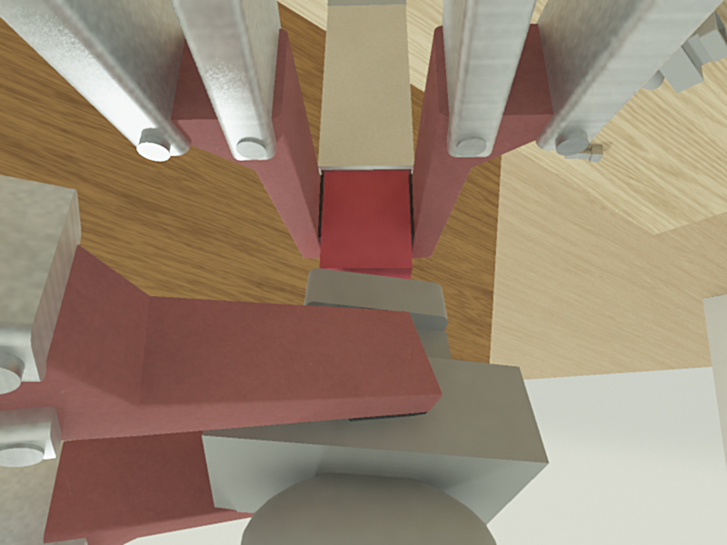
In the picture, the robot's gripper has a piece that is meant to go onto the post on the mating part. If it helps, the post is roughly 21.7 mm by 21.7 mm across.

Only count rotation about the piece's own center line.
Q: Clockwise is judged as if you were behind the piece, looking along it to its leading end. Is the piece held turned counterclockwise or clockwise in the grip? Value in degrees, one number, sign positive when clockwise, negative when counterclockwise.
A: -10
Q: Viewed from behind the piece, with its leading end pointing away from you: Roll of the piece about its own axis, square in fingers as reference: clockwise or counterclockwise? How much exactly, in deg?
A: counterclockwise, 10°
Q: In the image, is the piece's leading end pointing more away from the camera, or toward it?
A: away
